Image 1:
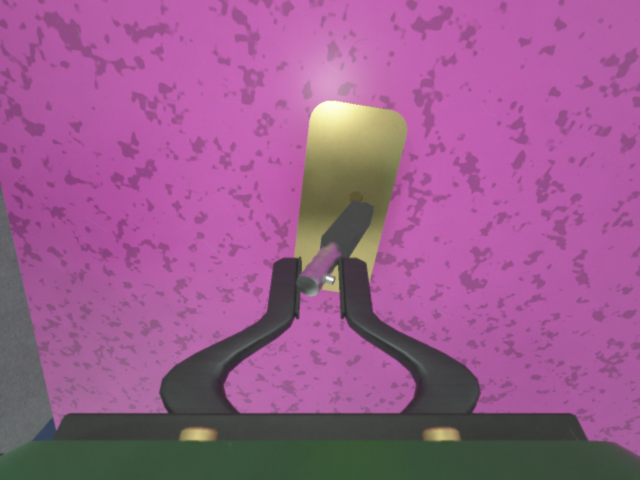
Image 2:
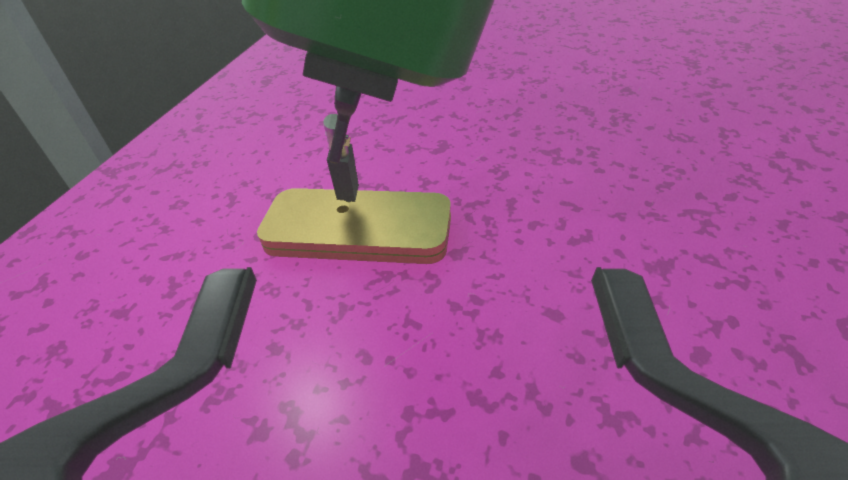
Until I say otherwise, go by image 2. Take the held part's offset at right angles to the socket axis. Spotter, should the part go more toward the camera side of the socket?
Yes

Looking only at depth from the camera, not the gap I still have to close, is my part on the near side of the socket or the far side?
It's on the far side.

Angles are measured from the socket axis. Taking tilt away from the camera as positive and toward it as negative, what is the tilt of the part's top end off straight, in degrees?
-22°

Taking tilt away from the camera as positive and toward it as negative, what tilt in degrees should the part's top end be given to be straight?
+22°

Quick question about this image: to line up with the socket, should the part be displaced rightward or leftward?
It should be displaced leftward.
